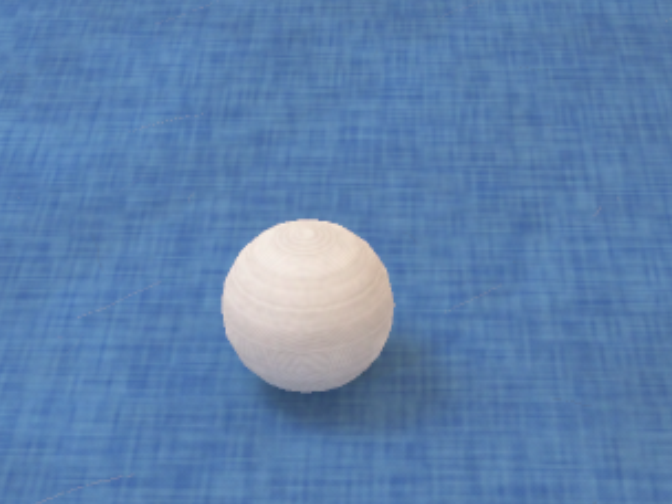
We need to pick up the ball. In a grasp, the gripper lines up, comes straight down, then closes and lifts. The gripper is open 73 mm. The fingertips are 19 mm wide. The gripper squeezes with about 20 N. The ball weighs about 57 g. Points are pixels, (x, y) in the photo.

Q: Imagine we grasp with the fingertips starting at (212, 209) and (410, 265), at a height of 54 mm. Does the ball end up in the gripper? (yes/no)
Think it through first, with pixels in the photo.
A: Way in: clear.
The fingers overlap it by 2 mm from their tips.
They meet a corner or a slope.
That's too steep for friction to hold.
Answer: no
